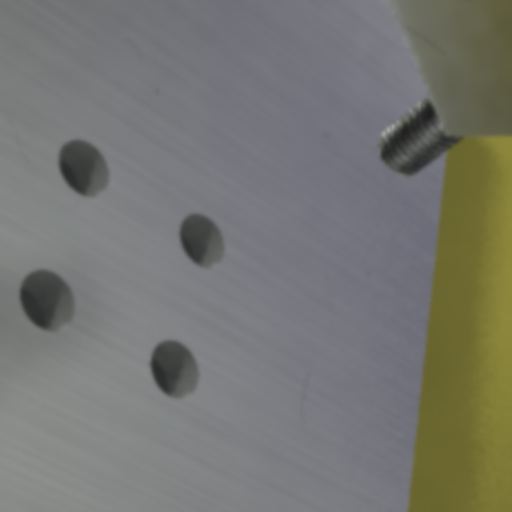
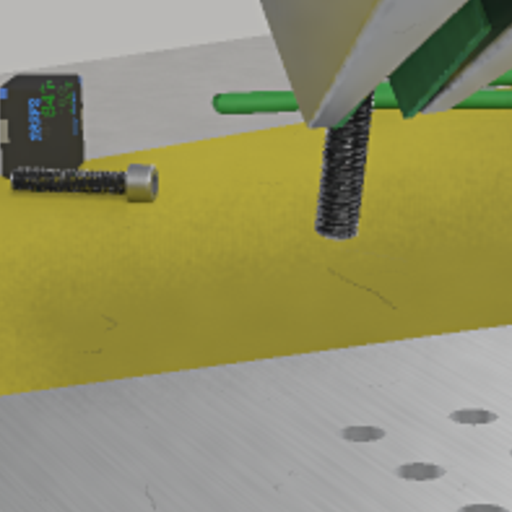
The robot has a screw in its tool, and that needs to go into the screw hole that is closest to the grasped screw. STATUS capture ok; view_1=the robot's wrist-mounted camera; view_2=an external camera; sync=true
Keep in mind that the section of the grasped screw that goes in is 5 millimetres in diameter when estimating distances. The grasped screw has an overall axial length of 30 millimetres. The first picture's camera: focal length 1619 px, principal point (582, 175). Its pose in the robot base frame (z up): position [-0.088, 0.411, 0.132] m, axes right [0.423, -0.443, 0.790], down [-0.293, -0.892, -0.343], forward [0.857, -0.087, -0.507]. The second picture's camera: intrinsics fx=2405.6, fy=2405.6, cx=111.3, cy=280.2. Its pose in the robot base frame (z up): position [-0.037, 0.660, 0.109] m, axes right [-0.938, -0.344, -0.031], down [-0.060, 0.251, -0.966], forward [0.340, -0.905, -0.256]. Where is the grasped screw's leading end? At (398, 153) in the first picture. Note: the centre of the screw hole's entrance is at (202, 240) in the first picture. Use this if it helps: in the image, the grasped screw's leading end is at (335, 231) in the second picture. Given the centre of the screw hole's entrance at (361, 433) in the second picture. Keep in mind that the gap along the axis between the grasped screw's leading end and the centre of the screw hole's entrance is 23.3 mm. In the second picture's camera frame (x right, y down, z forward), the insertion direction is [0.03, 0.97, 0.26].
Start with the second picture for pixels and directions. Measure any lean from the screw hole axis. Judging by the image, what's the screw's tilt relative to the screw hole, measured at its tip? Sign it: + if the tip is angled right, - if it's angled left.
-7°

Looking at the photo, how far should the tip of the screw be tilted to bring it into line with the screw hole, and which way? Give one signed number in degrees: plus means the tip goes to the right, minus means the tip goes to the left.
7°
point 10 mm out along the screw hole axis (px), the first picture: (274, 206)

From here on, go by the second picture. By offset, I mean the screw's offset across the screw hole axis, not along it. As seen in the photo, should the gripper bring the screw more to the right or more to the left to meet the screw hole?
It should bring it more to the right.

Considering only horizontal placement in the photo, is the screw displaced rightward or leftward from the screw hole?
It's displaced leftward.
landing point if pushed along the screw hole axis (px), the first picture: (224, 236)
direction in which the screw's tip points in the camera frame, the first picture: [-0.64, 0.43, 0.64]
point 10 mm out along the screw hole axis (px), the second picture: (361, 348)

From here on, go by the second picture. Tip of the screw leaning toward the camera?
No

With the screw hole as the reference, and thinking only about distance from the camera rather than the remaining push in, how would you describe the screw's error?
Further from the camera than the target
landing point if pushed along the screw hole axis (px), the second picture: (337, 429)
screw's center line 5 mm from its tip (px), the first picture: (430, 129)
